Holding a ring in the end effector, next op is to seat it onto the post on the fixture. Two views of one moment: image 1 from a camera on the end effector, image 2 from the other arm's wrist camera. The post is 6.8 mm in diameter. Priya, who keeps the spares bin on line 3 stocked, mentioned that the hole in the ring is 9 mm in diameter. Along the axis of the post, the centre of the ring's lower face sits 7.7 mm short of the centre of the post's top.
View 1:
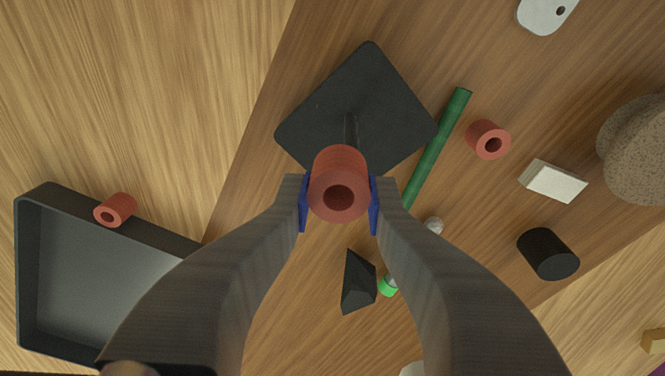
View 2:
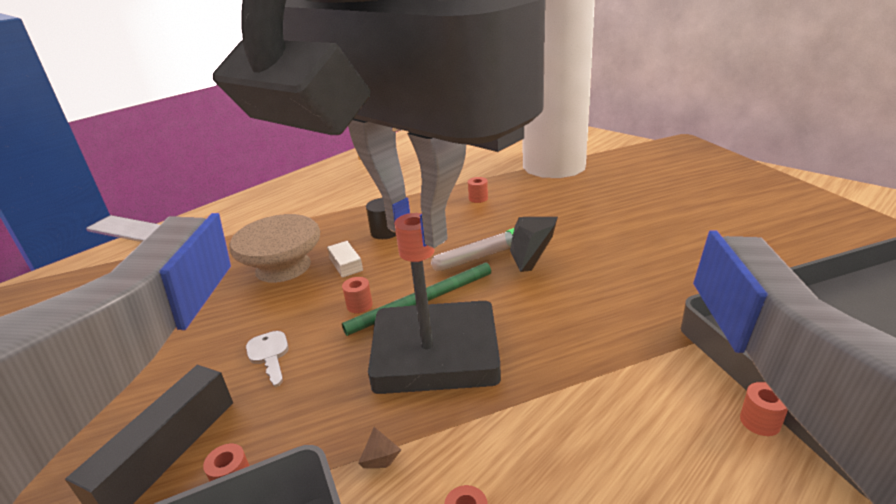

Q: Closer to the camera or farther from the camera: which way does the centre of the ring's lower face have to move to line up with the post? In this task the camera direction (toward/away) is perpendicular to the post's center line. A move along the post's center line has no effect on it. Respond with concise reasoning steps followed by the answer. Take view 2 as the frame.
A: View 2: leading end at (416, 252), post at (416, 259)
View 1: leading end at (339, 169), post at (352, 167)
Let g be the gap along the axis, d the offset away from view 2's camera, and s the offset to the right in view 2
s ≈ 0.6 mm
In view 2 it looks 3.5 mm out along the axis: 0.85 g + 0.53 d = 3.5
In view 1 it looks -4.4 mm across the axis (right is positive): 0.69 d - 0.73 s = -4.4
Solving: g = 7.7 mm, d = -5.7 mm
Answer: farther

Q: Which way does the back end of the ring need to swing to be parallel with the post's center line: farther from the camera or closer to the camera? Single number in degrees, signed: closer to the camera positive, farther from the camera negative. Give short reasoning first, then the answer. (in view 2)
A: If it were straight, the ring would be seen about 59° from end-on
It's seen about 59° from end-on
Its back end leans 59 - 59 = 0°
Answer: 0
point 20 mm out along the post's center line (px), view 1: (354, 197)
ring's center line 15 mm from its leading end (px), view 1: (338, 192)
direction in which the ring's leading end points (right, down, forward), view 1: [0.04, -0.51, 0.86]
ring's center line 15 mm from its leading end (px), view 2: (413, 226)
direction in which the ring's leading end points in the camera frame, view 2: [0.08, 0.85, 0.52]
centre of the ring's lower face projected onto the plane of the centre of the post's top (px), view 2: (418, 265)
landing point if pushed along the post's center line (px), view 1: (340, 159)

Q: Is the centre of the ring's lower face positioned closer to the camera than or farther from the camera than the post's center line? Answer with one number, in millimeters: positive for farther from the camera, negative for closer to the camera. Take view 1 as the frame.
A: -3.5

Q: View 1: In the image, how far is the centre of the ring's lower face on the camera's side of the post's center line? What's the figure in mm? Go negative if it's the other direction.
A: 3.5
